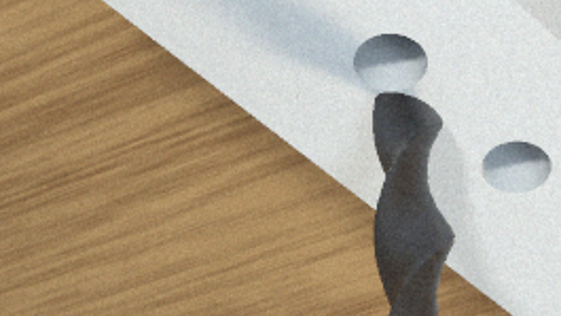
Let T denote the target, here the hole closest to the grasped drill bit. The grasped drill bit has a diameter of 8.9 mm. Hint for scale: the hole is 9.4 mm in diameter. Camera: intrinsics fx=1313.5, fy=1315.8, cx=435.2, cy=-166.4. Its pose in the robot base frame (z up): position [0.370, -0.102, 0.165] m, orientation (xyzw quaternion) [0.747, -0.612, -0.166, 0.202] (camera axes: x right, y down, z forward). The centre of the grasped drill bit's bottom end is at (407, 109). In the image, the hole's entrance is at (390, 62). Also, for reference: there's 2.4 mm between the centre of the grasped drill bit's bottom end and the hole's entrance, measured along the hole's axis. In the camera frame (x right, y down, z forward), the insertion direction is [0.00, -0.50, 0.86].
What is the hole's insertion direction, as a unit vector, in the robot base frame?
[0.00, 0.00, -1.00]
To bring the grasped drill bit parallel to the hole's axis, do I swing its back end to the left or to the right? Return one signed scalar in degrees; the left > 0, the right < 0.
2
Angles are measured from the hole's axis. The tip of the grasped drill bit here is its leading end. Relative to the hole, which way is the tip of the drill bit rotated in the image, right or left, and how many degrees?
Left, 2 degrees
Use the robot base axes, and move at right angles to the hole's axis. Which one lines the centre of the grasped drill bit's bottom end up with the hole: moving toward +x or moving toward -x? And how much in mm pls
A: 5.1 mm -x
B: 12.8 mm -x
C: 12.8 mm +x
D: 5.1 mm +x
D
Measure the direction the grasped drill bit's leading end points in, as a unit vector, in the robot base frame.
[-0.18, 0.02, -0.98]
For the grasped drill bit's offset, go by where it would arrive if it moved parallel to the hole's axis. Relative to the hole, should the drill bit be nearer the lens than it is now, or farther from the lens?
Nearer
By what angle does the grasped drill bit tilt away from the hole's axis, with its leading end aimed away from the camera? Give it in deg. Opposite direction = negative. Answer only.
10
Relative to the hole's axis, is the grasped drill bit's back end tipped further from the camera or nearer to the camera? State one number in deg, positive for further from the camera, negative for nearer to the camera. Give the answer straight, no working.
-10
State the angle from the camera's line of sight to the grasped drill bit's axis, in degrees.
32
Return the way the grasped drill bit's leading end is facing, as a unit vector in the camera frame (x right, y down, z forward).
[-0.05, -0.35, 0.94]
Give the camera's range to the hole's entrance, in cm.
16.9 cm
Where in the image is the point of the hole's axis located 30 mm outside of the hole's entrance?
(382, 247)
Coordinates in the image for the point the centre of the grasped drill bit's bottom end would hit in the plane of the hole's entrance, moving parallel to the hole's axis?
(407, 96)
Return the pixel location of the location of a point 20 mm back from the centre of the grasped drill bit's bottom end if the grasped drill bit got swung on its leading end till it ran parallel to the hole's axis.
(403, 229)
